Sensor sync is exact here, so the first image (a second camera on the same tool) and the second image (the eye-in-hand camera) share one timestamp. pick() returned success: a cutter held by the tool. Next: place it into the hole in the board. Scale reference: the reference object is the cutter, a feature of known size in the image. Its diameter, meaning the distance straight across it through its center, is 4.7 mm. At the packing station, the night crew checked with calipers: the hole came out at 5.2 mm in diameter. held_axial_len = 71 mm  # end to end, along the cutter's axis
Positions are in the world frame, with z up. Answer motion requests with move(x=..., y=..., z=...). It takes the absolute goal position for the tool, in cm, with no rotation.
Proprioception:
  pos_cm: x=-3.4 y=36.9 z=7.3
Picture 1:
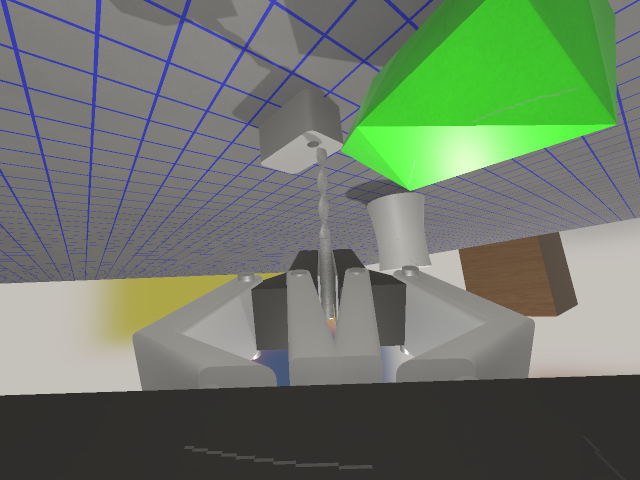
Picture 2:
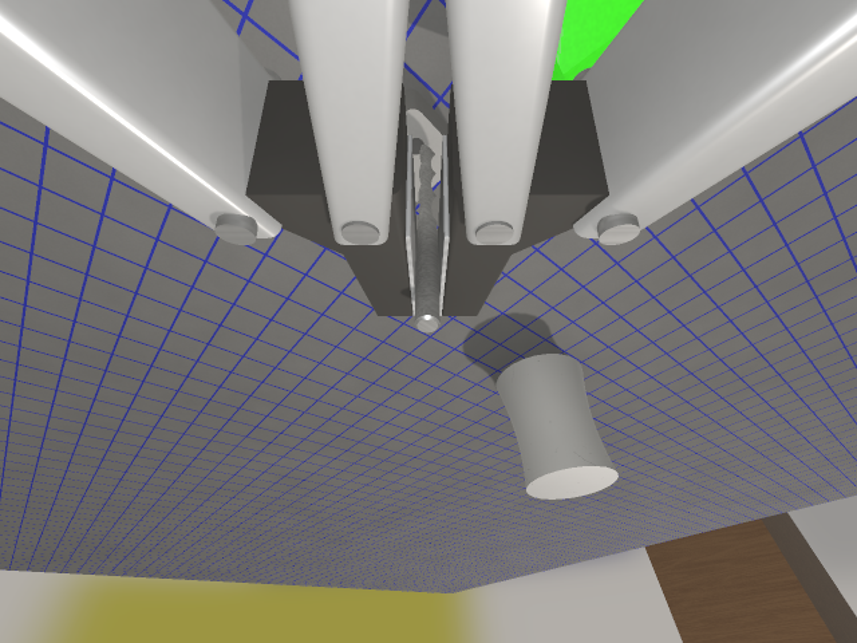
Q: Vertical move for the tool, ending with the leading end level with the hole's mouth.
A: move(x=-3.4, y=36.9, z=7.0)
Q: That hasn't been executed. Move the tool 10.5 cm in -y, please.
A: move(x=-3.4, y=26.4, z=7.3)
